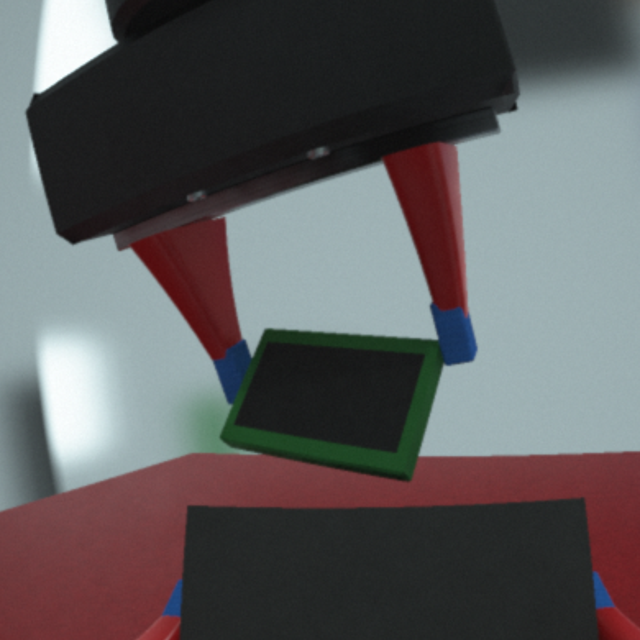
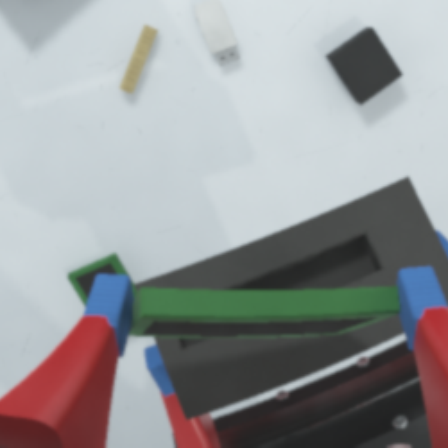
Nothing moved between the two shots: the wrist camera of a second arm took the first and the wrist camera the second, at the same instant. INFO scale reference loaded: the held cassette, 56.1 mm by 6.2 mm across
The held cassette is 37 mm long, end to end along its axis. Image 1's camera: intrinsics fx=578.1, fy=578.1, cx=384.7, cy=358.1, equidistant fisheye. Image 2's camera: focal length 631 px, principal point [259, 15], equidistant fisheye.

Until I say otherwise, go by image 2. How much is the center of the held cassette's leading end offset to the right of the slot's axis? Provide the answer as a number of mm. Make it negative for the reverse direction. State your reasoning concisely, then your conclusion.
Leading end at [236, 326], slot at [276, 292]
Gap along the axis ≈ 16.9 mm
Pushed straight in, it lands at [239, 328]
Its miss has a component of 37.1 px left
Scale that way ≈ 3.53 px/mm
Offset = 37.1 / 3.53 = 10.5 mm
Answer: -10.5
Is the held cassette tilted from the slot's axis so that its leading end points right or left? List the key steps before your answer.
Leading end at [236, 326]
30 mm back along its center line: [269, 309]
If it were straight, that would be at [230, 323]
The difference has a component of 39.0 px right
At about 4.71 px/mm, that's 39.0 / 4.71 = 8.3 mm
Its tail end leans asin(8.3 / 30) = 16° that way, so its leading end points left
Answer: left
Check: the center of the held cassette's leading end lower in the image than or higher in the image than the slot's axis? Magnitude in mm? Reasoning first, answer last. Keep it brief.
Leading end at [236, 326], slot at [276, 292]
Gap along the axis ≈ 16.9 mm
Pushed straight in, it lands at [239, 328]
Its miss has a component of 36.0 px toward the bottom of the picture
Scale that way ≈ 3.4 px/mm
Offset = 36.0 / 3.4 = 10.6 mm
Answer: 10.6 mm lower
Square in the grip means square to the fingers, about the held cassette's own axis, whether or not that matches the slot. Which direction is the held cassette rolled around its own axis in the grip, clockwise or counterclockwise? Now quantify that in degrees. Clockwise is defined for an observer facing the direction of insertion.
2° counterclockwise
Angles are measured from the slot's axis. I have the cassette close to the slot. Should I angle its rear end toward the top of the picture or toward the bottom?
Bottom
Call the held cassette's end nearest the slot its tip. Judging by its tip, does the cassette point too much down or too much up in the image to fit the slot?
down
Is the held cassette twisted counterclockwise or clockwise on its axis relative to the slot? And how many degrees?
20° clockwise
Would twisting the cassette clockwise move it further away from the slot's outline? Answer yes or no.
Yes
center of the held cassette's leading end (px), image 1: [306, 460]
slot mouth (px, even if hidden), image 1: [361, 529]
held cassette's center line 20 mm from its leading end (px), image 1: [330, 392]
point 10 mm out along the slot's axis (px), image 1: [361, 491]
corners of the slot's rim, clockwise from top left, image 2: [168, 310], [365, 233], [382, 268], [182, 348]
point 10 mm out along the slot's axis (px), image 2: [276, 289]
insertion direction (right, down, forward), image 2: [0.01, 0.49, 0.87]
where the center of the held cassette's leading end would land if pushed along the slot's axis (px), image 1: [305, 525]
